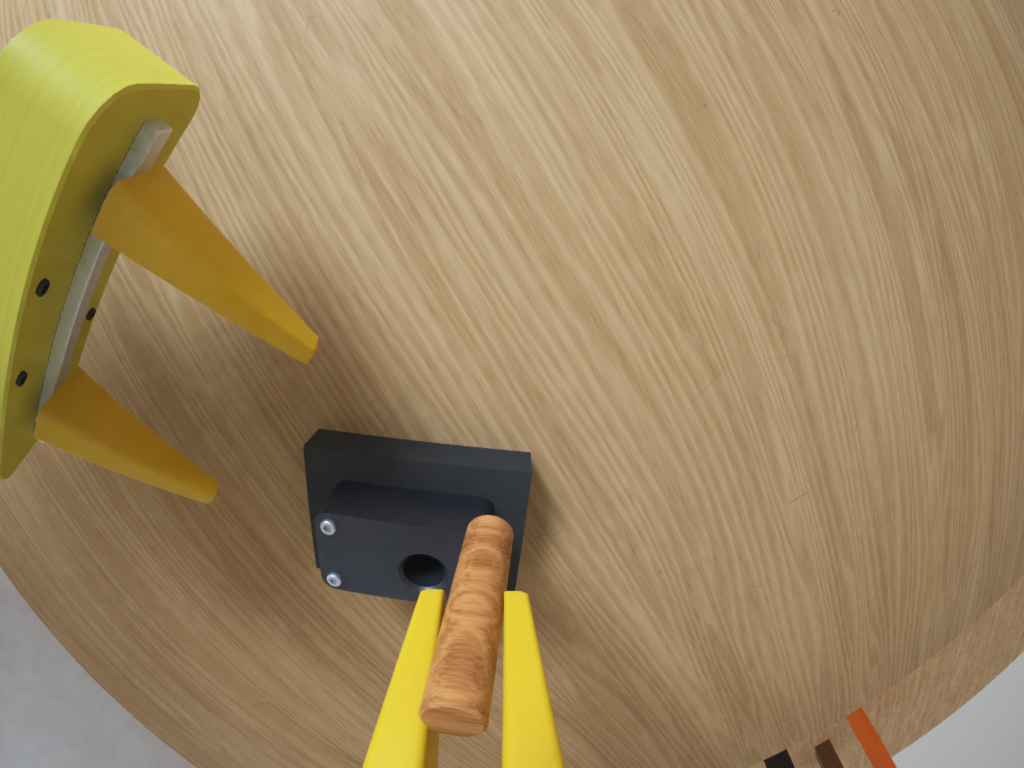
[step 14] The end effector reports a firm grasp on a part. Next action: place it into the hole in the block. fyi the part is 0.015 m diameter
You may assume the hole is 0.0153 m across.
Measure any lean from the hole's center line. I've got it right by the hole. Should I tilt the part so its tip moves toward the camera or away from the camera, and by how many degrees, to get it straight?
Tip away from the camera, 2.7°
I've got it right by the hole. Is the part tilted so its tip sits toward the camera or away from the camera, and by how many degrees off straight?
Tip toward the camera, 2.7°
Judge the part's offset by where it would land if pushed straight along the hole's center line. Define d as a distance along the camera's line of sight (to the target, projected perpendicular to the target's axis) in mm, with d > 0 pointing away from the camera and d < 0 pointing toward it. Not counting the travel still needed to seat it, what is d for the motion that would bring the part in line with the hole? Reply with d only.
25
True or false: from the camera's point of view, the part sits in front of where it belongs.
True
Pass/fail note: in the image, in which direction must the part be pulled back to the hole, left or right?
Left
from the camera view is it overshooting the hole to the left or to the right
to the right
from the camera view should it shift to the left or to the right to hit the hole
to the left
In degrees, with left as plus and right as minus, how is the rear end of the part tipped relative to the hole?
+4.1°
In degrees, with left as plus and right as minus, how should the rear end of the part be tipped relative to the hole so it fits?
-4.1°
